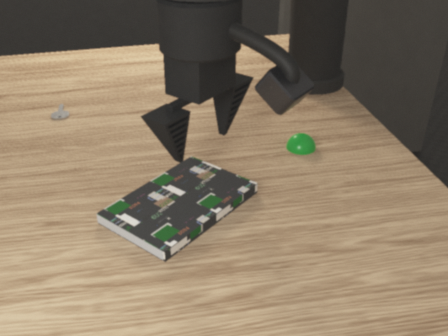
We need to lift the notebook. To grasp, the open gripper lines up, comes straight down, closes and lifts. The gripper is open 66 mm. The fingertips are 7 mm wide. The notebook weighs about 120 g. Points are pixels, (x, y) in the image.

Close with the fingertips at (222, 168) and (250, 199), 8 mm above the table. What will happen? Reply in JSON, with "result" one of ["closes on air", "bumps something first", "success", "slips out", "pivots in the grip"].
{"result": "slips out"}
